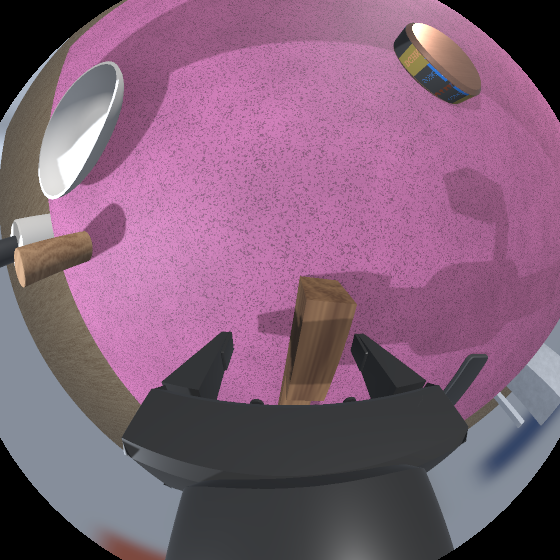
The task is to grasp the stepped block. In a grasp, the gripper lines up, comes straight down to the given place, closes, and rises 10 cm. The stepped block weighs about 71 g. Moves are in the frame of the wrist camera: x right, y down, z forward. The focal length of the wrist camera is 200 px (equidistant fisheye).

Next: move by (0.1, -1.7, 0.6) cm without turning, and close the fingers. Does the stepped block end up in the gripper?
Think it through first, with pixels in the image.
Open fingertips: (235, 314) and (351, 316)
Their height above the table: 1.2 cm
Way in: clear.
The fingers overlap it by 2.8 cm from their tips.
Width at the pads: 2.6 cm
Once gripped, the pads press on it head-on.
Weight: about 71 g
Center of mass: (305, 367), 4.2 cm horizontally from the middle of where it's gripped
The pads can hold that.
Answer: Yes.

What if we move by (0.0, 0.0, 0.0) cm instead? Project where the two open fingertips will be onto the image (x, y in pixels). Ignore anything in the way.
(233, 340) and (352, 341)

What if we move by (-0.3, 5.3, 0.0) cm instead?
(234, 405) and (341, 406)
